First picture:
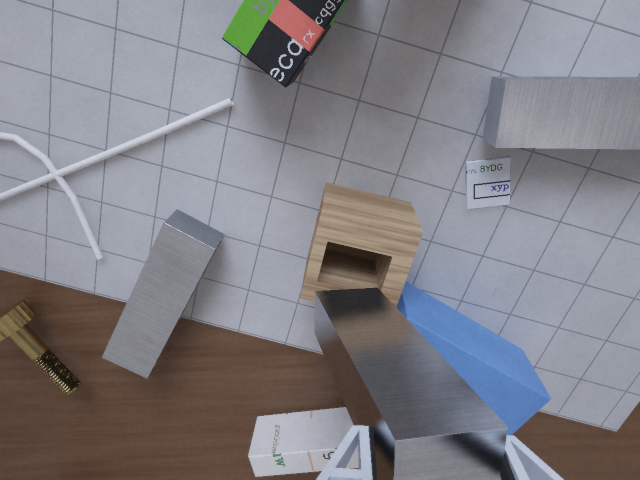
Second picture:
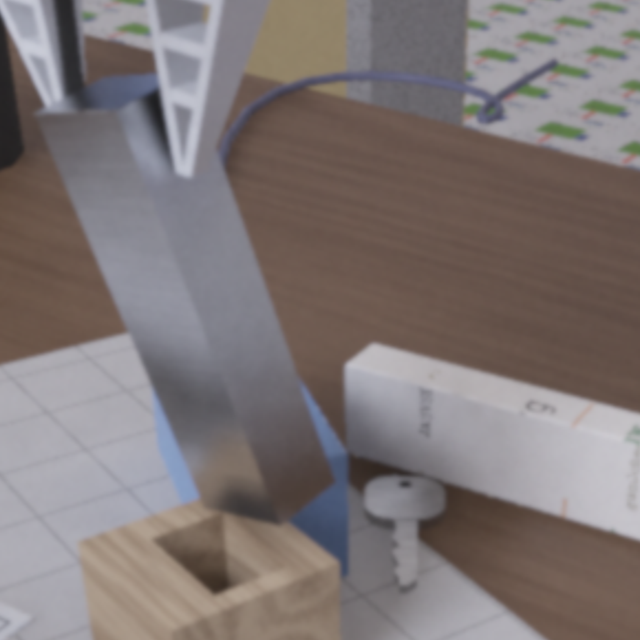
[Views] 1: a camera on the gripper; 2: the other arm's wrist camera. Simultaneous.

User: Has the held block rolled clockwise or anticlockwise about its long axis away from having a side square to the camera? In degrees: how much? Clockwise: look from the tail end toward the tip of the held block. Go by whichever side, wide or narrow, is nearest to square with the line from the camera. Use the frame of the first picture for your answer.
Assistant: clockwise, 32.1 degrees
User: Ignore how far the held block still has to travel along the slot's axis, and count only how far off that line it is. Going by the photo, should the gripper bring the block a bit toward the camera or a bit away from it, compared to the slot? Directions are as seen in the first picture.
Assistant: A bit toward the camera, 13.6 mm.
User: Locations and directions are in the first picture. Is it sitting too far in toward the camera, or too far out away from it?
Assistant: Too far out away from it
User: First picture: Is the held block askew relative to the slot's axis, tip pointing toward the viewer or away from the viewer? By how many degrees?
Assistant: away, 8.8 degrees
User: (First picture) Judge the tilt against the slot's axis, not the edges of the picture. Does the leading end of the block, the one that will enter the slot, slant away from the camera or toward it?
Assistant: away
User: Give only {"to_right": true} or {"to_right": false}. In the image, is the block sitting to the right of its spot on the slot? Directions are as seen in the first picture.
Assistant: {"to_right": false}
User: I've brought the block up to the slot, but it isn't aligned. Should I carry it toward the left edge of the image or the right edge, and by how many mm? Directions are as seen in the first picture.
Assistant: The right edge, 3.7 mm
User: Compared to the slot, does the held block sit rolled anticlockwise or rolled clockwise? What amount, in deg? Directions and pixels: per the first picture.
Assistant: anticlockwise, 11.6 degrees
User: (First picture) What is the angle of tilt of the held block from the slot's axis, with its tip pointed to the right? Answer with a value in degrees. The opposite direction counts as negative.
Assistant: -14.8
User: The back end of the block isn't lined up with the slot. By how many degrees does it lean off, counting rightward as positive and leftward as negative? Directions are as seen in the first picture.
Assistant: +14.8°
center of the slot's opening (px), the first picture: [353, 269]
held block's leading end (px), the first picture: [345, 310]
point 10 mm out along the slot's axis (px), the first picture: [354, 281]
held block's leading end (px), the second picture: [269, 495]
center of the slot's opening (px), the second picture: [218, 552]
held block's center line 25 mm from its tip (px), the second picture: [230, 397]
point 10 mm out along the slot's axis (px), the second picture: [215, 514]
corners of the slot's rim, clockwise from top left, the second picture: [149, 539], [223, 512], [289, 566], [214, 596]
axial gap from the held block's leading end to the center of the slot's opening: 9.8 mm
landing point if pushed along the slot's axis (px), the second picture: [271, 532]
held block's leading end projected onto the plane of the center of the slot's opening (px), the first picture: [345, 297]
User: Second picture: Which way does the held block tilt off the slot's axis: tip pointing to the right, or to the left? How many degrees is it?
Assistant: right, 16.6 degrees
